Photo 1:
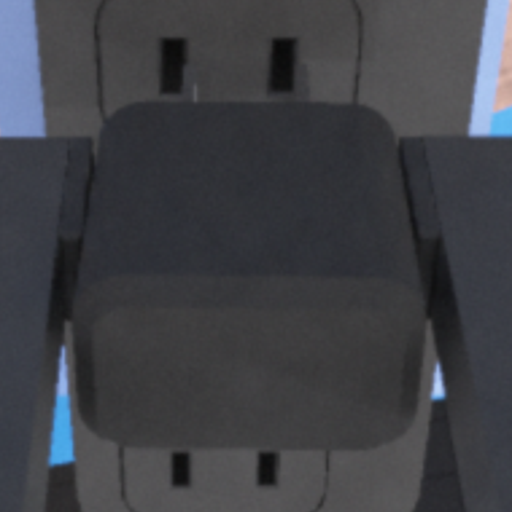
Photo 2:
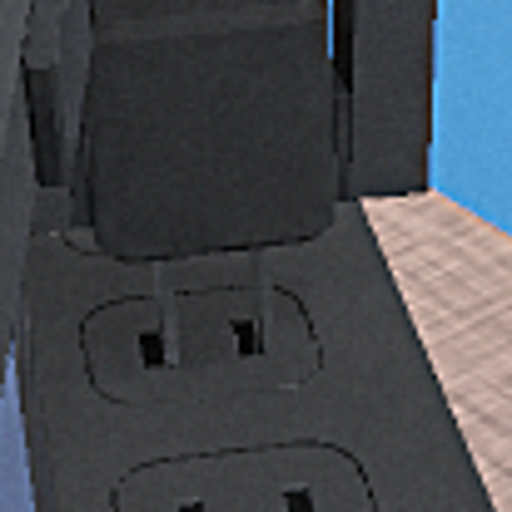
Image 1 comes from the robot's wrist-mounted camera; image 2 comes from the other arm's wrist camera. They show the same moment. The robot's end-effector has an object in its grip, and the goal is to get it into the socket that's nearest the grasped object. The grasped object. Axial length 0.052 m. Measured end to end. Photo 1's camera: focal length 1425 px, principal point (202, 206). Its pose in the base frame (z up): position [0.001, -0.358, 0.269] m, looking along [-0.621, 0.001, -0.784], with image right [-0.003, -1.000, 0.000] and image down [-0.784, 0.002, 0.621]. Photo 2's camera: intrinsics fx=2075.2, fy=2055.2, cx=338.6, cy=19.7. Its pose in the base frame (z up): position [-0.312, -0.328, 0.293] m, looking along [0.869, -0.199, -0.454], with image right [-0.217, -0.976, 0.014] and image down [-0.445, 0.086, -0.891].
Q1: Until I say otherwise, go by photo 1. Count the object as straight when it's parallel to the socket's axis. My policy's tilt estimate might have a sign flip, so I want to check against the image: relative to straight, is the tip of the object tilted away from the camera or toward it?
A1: The tip is tilted away from the camera.
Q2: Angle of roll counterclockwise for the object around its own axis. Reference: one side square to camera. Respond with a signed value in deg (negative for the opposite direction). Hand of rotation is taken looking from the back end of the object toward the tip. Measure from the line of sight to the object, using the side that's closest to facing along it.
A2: -1
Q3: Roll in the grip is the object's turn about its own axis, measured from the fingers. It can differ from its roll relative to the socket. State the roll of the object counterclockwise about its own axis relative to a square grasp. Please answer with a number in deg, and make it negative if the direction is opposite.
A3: 0
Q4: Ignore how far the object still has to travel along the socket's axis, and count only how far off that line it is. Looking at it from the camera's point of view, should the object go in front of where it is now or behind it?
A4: front
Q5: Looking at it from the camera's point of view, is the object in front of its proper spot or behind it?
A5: behind
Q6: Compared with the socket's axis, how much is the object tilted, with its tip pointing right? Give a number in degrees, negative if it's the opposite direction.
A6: 1
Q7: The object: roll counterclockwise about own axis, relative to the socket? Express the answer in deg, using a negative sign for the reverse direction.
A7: 0
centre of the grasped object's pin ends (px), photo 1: (245, 86)
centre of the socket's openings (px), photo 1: (228, 68)
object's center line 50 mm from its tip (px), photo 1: (247, 367)
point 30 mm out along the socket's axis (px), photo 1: (232, 231)
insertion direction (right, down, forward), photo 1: [0.00, -0.62, 0.78]
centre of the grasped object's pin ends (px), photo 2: (217, 348)
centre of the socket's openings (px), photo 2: (199, 342)
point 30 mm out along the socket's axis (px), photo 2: (196, 149)
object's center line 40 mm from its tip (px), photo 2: (203, 74)
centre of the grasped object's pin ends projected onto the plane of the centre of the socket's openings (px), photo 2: (217, 351)
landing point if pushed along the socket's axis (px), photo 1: (245, 84)
